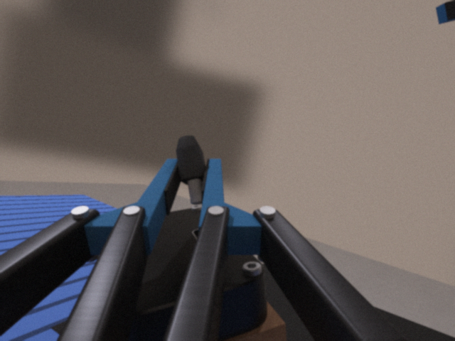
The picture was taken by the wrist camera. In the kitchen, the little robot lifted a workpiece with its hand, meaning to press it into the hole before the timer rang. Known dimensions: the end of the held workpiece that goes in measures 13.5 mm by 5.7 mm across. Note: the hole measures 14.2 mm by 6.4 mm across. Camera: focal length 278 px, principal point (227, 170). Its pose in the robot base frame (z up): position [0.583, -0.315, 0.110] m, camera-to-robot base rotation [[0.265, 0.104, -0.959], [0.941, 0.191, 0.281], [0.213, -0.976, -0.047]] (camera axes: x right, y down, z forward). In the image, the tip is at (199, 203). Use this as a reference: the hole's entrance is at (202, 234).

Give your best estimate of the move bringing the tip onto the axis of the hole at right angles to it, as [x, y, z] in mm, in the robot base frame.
[0.2, -0.1, 0.0]
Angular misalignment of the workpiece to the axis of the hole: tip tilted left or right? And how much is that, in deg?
Right, 4 degrees
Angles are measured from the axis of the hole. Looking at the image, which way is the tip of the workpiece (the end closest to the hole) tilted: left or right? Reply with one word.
right
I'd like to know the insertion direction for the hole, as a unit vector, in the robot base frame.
[-0.02, 0.31, -0.95]
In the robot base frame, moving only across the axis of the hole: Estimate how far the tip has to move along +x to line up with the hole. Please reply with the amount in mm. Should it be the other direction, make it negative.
0.2
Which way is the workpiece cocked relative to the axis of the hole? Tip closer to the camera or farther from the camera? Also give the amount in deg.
Closer, 20 degrees
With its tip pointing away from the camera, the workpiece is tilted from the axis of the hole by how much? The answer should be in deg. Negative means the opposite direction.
-20
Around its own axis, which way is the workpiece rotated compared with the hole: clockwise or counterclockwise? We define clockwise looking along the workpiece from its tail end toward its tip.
Clockwise
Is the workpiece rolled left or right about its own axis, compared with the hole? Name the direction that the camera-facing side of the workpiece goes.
Left
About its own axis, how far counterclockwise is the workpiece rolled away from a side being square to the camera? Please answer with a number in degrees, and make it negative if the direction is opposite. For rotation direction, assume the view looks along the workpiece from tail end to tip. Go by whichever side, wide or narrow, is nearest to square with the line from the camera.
-8
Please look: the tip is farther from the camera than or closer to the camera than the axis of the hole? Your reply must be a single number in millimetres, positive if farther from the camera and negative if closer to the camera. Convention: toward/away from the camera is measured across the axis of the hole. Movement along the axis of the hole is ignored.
0.2
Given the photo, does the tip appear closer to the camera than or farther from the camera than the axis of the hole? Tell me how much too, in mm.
Farther, 0.2 mm
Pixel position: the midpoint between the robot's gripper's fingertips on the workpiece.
(194, 168)
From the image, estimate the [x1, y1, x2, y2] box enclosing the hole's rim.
[193, 228, 211, 240]
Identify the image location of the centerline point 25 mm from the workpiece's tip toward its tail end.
(189, 149)
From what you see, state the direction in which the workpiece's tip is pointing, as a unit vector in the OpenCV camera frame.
[0.19, 0.96, -0.18]
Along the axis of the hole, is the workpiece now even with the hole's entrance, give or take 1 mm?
No
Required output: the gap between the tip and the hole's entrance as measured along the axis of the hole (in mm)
14.4 mm
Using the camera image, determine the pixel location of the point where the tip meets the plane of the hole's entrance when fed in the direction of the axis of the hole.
(202, 234)
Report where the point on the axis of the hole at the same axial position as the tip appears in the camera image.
(198, 203)
